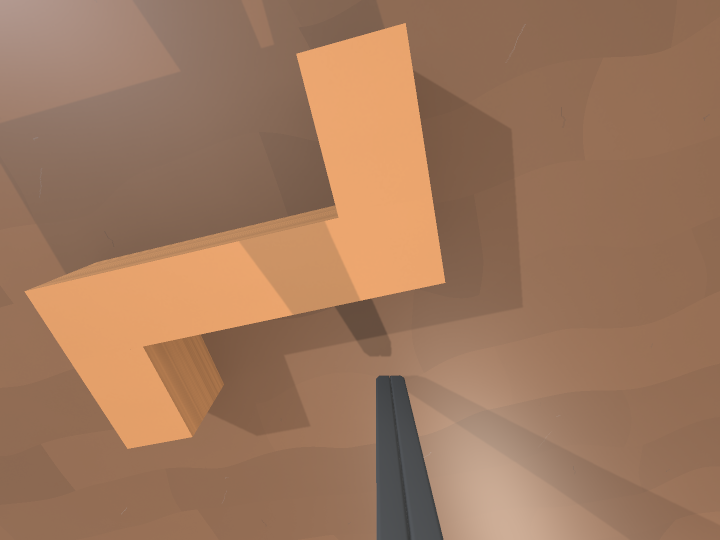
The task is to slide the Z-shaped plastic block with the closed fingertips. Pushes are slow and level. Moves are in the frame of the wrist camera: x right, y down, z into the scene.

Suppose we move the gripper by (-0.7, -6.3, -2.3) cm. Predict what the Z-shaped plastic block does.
It slides, and turns counterclockwise by about 20° (seen from above).

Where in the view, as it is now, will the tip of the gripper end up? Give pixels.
(374, 205)

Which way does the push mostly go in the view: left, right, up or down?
up

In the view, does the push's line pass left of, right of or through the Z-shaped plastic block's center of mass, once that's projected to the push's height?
Right of it
